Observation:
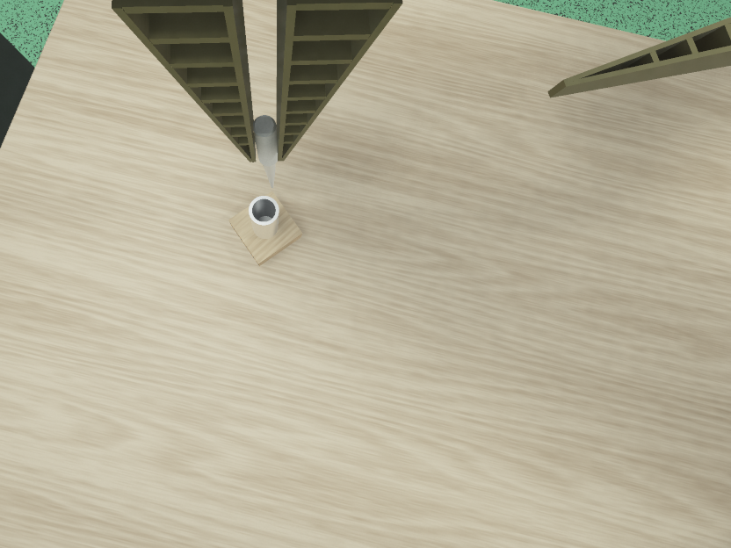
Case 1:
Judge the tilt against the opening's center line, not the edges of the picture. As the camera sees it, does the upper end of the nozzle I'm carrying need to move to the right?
Yes
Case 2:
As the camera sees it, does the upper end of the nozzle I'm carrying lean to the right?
No
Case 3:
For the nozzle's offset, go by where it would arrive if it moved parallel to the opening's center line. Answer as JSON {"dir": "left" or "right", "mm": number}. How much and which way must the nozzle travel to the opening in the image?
{"dir": "left", "mm": 4.9}
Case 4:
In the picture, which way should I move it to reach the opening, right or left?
left
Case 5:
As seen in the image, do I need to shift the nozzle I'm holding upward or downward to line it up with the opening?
downward
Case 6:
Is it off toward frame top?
Yes
